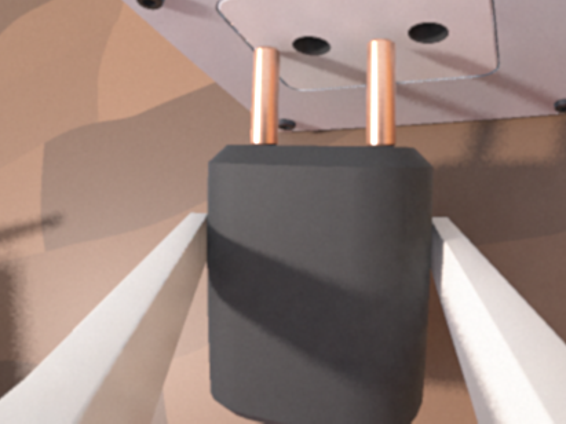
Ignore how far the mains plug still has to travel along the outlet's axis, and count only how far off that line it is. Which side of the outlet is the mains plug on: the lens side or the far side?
the far side
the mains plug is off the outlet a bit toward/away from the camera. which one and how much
away, 0.7 mm
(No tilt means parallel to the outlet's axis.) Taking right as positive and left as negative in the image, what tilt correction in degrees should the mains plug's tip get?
3°
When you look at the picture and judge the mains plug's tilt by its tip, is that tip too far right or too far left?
The tip is too far left.
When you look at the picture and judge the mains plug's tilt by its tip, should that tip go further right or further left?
The tip should go further right.
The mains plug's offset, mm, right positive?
-7.1 mm
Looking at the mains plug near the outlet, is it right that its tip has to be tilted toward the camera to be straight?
No
